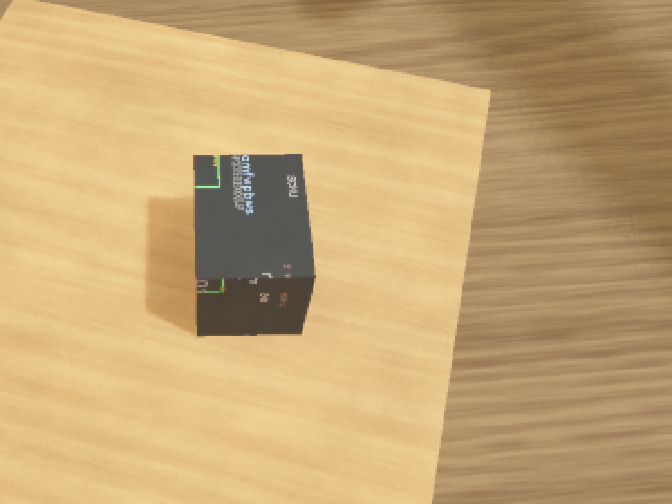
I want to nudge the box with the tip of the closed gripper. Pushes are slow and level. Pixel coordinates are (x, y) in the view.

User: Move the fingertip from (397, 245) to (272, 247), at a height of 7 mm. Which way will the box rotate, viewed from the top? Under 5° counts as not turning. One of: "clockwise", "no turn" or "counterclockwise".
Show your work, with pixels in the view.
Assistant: In the view, it goes mostly left.
The center of mass is at (248, 246). Projected to the push's height, it's at (246, 267).
The push's line passes above the center of mass.
Pushing left, above the center of mass, turns it counterclockwise.
Answer: counterclockwise
